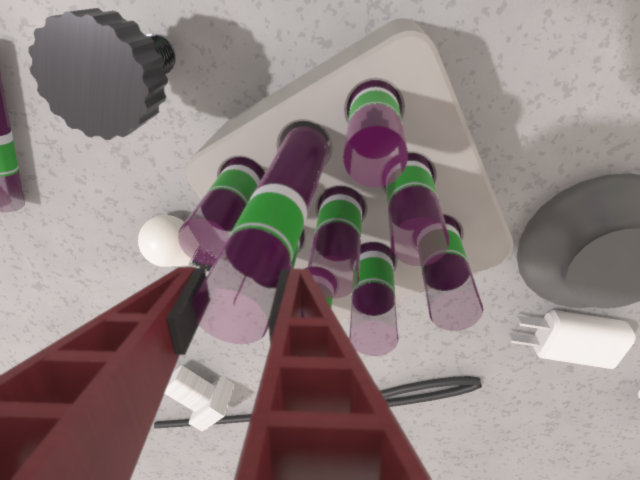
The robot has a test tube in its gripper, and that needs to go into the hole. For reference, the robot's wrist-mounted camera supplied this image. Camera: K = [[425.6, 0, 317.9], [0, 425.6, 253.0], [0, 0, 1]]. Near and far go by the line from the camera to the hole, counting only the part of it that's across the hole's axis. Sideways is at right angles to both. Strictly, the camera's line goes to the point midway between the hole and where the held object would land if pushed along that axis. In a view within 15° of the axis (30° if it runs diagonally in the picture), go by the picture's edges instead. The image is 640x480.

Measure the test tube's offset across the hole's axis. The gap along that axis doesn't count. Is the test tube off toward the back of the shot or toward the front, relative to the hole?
Toward the front
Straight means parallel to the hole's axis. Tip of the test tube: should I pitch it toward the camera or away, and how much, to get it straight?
Away, 6°
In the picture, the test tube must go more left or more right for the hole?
More left
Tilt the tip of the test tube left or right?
Left
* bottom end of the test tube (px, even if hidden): (306, 147)
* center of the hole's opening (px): (304, 147)
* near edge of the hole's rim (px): (313, 123)
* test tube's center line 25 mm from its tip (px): (290, 183)
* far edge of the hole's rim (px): (295, 169)
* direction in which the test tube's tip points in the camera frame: [0.17, -0.61, 0.77]
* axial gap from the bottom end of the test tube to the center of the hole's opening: 4 mm
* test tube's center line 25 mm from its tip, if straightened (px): (295, 176)
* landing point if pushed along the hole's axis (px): (307, 143)
